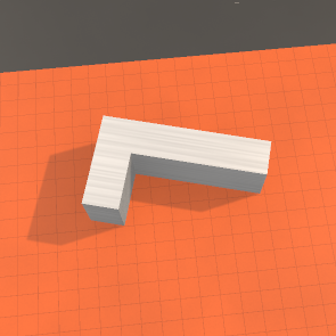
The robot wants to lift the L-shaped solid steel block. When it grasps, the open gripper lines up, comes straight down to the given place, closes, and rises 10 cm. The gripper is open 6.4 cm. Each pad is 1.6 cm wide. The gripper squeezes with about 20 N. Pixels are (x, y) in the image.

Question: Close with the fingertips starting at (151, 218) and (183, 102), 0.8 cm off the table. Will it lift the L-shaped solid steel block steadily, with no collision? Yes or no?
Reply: Yes
